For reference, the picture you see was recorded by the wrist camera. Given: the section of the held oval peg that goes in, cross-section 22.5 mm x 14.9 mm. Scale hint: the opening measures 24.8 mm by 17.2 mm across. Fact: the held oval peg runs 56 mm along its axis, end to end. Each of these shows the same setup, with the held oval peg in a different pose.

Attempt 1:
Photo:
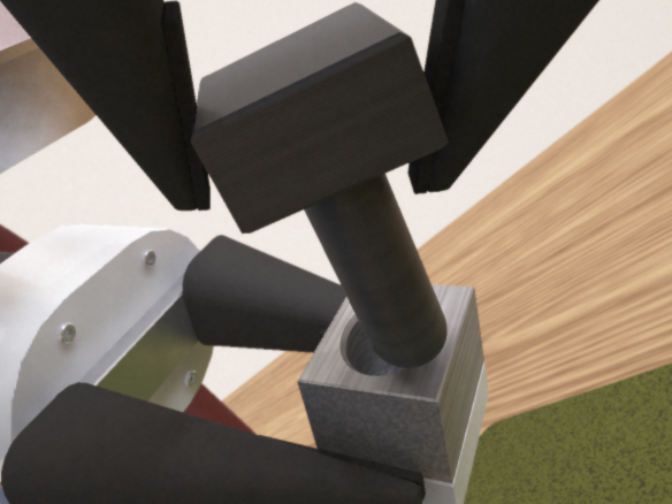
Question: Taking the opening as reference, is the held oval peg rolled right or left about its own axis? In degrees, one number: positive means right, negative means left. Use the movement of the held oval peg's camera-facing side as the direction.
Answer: 30
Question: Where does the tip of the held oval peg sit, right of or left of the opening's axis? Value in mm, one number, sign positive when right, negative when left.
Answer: 3.1
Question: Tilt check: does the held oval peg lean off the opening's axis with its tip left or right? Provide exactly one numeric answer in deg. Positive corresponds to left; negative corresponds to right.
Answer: -10
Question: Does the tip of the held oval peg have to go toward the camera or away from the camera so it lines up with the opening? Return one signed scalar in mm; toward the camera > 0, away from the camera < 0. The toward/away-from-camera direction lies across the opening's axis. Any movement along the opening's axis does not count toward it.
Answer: -4.9
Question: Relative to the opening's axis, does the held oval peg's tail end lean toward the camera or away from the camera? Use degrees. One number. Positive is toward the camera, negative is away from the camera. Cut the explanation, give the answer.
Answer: 3
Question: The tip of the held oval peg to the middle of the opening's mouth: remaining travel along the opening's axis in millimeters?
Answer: 4.1 mm

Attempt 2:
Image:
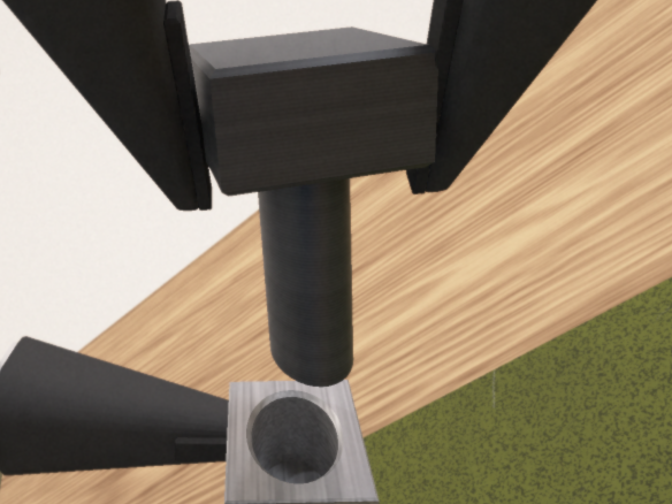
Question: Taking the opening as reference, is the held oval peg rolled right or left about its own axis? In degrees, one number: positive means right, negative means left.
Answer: 12
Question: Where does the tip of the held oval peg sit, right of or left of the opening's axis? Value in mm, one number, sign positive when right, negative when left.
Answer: 2.9
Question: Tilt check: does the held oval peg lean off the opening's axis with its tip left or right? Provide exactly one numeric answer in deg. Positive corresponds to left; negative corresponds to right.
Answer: -3
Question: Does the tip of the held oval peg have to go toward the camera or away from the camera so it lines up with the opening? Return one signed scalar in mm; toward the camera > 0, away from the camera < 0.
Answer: 1.3
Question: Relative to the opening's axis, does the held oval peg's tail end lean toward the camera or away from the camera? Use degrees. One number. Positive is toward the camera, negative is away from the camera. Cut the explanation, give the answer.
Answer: 2
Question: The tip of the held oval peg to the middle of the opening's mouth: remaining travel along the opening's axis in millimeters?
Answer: 18.4 mm

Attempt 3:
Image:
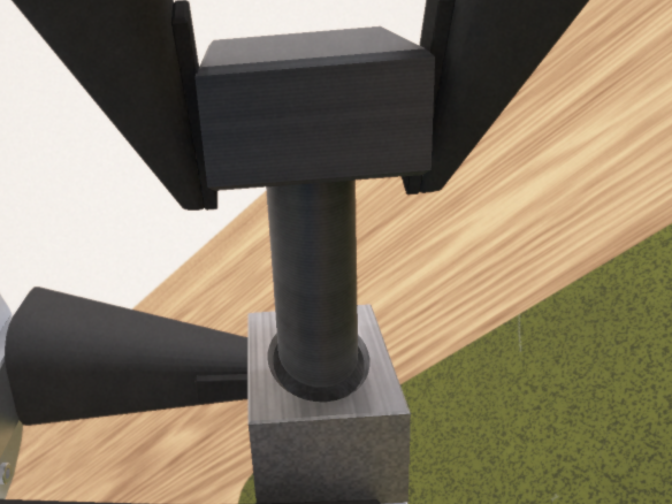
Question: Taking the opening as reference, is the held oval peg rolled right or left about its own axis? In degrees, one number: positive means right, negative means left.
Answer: 0
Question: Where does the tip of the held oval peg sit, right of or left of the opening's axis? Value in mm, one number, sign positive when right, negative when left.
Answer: 0.0
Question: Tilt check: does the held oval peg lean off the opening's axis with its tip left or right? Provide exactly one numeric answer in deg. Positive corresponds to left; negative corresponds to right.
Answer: 0
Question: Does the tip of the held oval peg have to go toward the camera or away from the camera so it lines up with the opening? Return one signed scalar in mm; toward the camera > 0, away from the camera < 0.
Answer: 0.0
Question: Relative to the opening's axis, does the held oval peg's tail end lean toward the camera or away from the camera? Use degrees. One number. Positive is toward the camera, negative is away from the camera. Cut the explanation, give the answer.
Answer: 0
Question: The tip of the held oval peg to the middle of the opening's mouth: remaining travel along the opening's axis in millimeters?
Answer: 1.3 mm

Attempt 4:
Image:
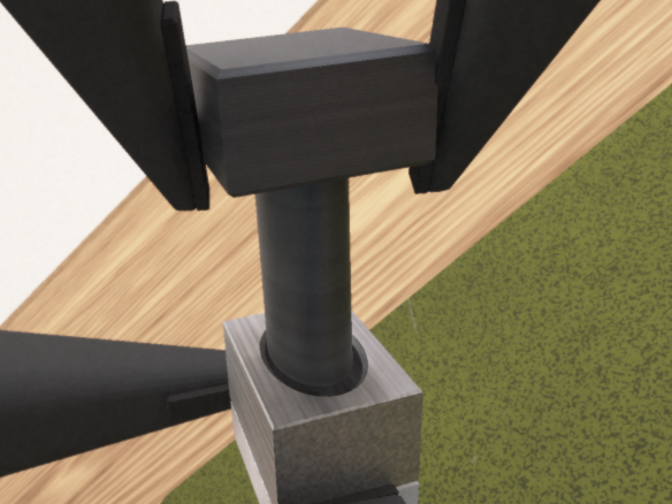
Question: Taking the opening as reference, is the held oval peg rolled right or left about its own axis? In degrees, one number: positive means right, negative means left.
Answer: 0
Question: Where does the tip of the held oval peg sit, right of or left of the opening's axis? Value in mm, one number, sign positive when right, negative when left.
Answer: -0.6
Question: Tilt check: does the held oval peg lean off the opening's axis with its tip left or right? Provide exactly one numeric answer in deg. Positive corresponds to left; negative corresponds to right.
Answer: -1
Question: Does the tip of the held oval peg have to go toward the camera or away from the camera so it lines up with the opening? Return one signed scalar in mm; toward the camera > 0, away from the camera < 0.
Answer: 0.3
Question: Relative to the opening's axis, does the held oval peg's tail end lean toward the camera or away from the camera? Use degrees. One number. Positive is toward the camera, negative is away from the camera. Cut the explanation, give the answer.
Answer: 0
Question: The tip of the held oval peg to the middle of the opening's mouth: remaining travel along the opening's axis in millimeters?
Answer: 0.2 mm

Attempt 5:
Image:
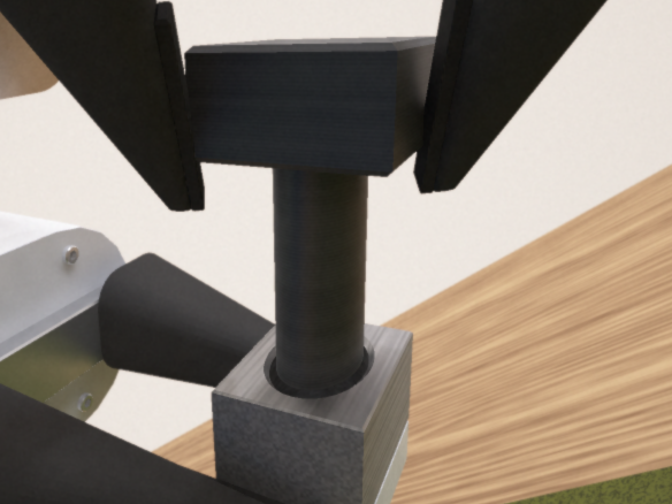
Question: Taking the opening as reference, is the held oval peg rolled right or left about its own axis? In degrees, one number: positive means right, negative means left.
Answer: 0
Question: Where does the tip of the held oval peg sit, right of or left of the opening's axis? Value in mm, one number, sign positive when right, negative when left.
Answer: 0.1
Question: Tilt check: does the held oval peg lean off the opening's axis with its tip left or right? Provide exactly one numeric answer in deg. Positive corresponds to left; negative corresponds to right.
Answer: 0
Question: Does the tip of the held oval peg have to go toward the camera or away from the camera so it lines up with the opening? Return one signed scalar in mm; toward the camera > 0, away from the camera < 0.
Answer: 0.0
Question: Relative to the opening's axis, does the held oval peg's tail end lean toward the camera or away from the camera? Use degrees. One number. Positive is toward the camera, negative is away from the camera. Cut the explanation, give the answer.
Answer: 0
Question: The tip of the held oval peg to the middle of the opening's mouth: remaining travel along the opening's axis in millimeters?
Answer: 0.2 mm

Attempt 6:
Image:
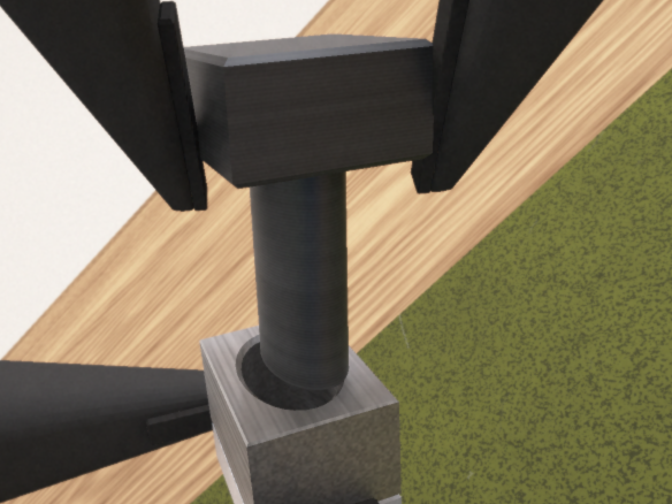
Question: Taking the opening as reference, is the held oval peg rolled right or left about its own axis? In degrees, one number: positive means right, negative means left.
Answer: 2
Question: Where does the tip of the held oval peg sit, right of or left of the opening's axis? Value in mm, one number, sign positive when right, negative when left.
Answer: 2.9
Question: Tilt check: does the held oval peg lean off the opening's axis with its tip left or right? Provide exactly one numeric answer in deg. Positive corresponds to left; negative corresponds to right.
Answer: 2
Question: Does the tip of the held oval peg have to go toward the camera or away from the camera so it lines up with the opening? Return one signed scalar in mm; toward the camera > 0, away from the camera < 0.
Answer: 0.5
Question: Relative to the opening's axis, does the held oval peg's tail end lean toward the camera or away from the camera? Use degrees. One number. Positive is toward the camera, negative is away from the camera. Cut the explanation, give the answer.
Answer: -1
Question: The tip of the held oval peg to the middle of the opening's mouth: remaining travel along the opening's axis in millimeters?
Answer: 1.7 mm
